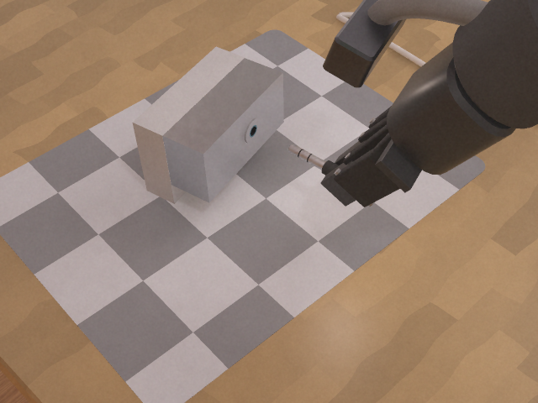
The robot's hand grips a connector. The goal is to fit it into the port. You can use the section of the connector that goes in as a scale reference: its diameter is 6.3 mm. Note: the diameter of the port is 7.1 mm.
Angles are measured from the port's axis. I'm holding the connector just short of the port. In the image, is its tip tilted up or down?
Up
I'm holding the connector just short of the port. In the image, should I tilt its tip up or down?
Down
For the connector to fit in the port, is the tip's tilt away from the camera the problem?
Yes
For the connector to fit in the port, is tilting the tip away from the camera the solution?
No
